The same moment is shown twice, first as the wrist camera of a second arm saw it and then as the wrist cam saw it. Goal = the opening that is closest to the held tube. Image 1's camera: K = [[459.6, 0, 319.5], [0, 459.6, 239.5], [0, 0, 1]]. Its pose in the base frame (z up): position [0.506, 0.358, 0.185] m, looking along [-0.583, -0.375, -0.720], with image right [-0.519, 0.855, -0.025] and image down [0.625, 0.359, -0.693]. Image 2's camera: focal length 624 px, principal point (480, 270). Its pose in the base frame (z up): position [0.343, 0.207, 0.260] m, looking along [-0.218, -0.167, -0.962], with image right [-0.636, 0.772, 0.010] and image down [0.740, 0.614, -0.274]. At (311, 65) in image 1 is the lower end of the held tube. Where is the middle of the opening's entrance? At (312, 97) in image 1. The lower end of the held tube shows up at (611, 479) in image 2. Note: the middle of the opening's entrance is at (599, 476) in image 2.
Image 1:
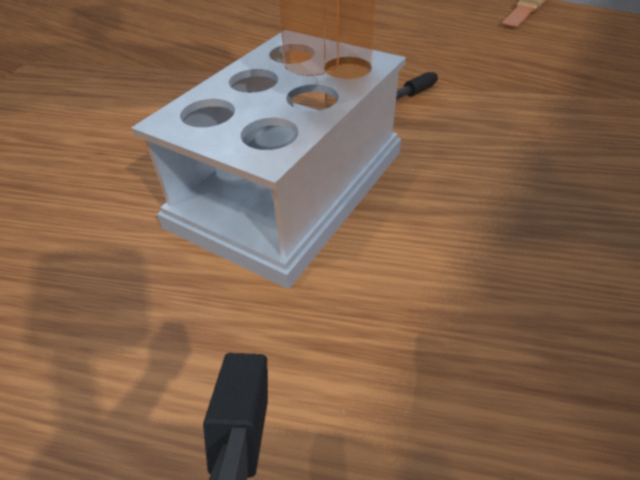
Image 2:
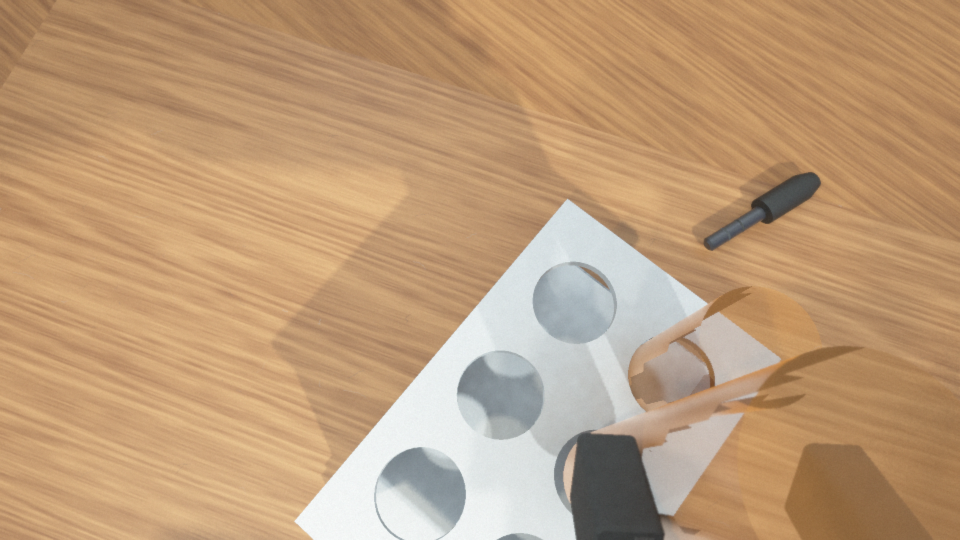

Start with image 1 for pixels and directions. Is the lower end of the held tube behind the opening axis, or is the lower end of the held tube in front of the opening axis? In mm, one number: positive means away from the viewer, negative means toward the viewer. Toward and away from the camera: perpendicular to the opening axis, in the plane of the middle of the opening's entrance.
0.0

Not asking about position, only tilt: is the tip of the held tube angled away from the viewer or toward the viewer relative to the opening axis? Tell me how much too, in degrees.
3° toward

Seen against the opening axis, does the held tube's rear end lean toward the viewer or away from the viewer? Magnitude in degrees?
3° away

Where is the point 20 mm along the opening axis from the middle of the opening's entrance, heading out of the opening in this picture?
(310, 58)

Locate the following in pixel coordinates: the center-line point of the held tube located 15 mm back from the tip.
(310, 33)

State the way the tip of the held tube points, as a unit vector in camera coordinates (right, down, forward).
[0.02, 0.73, 0.69]

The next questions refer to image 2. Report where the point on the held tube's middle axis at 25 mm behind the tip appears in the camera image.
(635, 478)

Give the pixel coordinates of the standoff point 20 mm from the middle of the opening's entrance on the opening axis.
(614, 479)

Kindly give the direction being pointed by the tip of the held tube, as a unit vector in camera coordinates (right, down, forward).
[-0.03, 0.32, 0.95]

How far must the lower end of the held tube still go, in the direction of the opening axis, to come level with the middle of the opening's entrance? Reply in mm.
16.7 mm

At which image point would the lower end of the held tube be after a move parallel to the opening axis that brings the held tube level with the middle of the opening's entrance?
(599, 476)

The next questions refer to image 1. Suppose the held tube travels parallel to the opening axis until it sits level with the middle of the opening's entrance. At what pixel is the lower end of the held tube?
(312, 97)

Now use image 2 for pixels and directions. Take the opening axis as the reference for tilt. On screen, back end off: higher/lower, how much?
Higher, 3°

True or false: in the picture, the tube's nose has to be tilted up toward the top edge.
True
